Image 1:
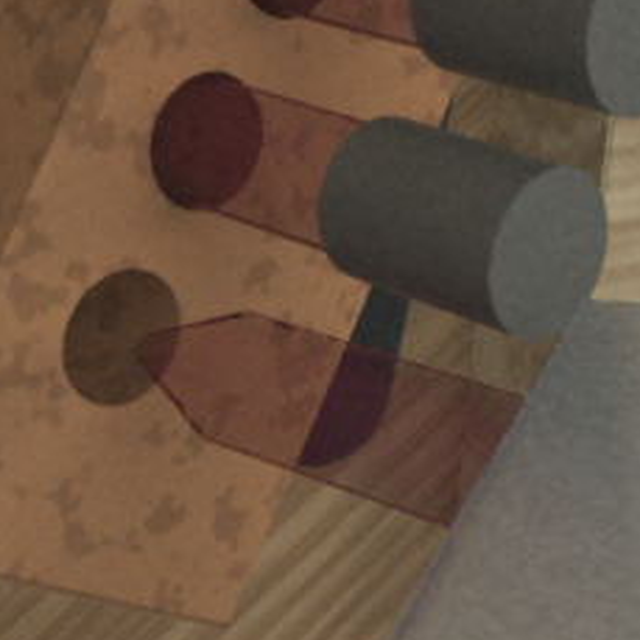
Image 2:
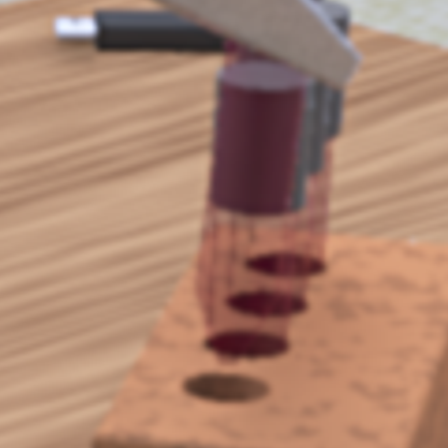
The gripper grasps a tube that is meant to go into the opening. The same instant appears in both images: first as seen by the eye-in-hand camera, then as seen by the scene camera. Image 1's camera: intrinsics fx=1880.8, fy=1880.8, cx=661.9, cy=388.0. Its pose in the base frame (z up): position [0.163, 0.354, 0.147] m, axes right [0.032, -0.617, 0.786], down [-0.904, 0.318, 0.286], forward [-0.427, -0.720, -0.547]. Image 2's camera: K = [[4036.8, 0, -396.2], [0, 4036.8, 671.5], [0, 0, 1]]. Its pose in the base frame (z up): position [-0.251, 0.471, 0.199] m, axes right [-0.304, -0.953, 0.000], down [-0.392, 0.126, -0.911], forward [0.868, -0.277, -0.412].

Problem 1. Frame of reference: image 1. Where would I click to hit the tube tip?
[149, 349]

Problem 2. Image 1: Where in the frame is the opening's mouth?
[123, 338]

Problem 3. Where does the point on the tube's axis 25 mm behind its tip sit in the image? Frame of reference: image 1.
[447, 449]

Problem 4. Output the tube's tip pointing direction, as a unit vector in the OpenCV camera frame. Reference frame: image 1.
[-0.83, -0.25, 0.50]

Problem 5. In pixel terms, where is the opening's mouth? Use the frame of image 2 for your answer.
[225, 387]

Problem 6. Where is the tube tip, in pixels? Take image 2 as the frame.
[226, 363]

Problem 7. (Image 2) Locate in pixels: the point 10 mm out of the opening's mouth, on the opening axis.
[231, 298]

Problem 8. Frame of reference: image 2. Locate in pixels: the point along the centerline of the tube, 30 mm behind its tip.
[263, 85]

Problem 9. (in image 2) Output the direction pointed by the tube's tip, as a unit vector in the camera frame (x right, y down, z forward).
[-0.07, 0.92, 0.37]

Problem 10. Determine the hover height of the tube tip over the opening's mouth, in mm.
3 mm

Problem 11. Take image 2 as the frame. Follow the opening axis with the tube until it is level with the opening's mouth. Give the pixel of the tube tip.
[225, 387]

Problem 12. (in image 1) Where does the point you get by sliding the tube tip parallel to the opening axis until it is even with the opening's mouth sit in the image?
[122, 337]

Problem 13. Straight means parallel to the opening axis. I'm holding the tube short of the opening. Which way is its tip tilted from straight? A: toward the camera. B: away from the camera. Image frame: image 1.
A

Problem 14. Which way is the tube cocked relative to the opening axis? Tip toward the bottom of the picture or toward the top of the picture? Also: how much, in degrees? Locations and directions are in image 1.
Down, 3 degrees

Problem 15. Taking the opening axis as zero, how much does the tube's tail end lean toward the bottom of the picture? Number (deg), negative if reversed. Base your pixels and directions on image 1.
-3
